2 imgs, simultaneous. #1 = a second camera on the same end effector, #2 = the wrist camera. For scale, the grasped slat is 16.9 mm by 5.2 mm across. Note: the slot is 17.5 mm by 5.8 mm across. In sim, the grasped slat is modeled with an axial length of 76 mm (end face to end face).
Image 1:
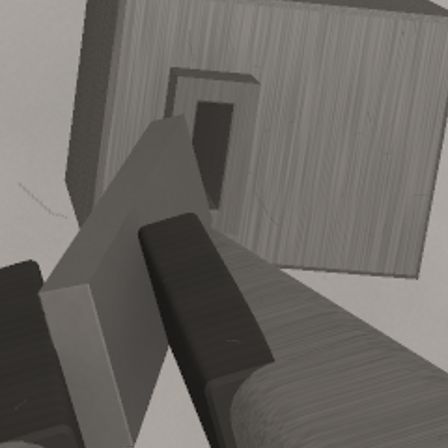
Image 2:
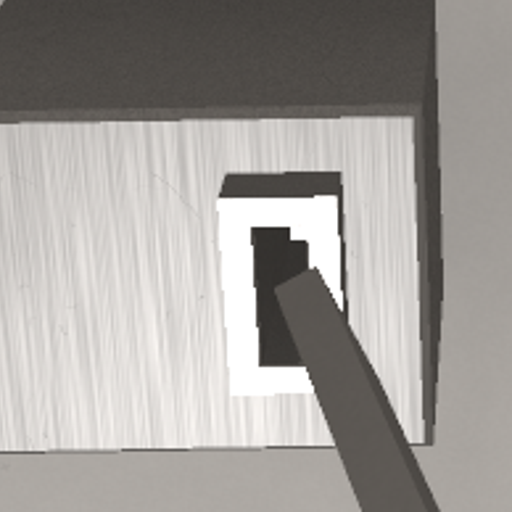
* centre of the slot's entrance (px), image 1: (208, 156)
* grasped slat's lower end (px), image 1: (182, 170)
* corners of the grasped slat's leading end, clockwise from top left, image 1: (151, 121), (184, 113), (212, 220), (179, 226)
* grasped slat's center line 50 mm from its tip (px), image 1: (129, 280)
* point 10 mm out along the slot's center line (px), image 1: (221, 176)
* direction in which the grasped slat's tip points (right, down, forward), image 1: [0.24, -0.16, 0.96]
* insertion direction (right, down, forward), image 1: [-0.06, -0.21, 0.98]
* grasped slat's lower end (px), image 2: (327, 334)
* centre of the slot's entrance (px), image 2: (282, 297)
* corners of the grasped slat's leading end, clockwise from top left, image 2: (273, 287), (316, 263), (379, 379), (338, 402)
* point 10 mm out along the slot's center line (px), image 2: (272, 344)
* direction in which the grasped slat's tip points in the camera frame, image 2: [-0.32, -0.29, 0.90]
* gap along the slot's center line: 8 mm
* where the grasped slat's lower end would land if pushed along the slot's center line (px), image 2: (333, 295)
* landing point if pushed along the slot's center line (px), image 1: (172, 154)
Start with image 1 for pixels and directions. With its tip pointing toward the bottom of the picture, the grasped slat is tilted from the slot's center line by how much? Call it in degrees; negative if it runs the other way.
2
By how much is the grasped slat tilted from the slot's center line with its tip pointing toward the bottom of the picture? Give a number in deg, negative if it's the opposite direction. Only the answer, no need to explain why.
2
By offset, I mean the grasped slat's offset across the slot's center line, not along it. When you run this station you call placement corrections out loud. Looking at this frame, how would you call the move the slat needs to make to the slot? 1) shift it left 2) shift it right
2
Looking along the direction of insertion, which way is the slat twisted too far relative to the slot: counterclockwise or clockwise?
counterclockwise
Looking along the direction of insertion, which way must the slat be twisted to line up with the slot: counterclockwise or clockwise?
clockwise
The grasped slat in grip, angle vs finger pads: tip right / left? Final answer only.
right
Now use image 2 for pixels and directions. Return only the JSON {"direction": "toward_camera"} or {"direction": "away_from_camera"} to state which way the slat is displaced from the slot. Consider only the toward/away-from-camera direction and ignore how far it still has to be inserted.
{"direction": "toward_camera"}
